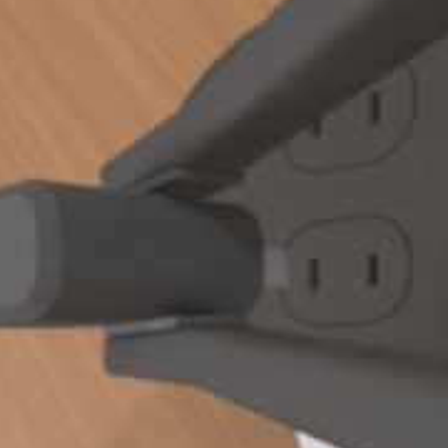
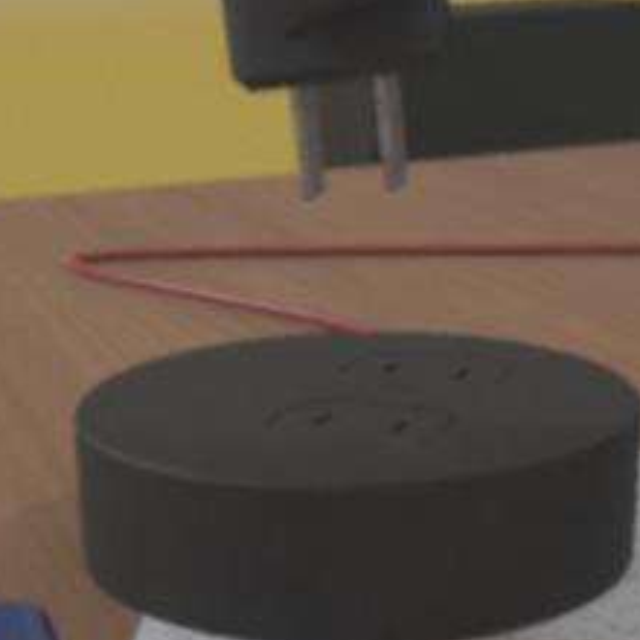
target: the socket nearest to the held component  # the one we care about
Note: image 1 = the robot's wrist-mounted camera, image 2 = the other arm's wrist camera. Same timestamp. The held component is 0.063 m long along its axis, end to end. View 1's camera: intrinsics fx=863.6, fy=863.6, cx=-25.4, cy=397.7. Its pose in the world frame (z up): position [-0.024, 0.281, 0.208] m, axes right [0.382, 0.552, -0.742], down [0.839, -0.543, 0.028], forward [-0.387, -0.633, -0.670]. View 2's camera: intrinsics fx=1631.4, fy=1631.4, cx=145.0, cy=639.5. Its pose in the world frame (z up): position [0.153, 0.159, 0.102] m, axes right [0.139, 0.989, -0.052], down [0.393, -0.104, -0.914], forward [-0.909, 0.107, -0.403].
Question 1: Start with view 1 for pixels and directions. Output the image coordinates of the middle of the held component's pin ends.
[254, 272]

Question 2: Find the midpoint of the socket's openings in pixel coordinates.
[341, 272]

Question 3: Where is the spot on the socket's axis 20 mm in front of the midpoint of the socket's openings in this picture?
[295, 264]

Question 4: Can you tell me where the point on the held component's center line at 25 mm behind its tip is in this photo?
[161, 267]

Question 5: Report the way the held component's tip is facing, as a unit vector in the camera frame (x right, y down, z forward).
[0.81, -0.05, 0.59]

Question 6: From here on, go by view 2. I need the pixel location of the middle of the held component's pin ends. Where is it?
[355, 192]

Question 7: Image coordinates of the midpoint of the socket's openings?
[360, 421]

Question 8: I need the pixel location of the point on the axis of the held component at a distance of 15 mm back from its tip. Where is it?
[343, 86]

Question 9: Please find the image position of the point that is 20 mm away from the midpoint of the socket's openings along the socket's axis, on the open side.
[360, 293]

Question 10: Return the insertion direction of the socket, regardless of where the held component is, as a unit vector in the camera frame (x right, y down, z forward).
[0.05, 0.91, 0.40]

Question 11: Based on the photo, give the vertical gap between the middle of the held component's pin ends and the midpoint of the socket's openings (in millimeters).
35.4

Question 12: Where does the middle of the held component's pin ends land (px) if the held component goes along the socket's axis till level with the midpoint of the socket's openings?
[355, 426]

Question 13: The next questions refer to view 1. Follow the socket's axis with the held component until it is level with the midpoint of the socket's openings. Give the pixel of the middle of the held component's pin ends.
[342, 284]

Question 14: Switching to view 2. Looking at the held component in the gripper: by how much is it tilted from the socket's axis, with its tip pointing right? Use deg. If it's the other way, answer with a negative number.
+6

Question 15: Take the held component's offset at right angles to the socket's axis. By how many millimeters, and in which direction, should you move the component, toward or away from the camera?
2.5 mm away from the camera

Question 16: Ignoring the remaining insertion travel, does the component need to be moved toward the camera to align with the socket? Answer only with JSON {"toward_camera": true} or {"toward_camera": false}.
{"toward_camera": false}
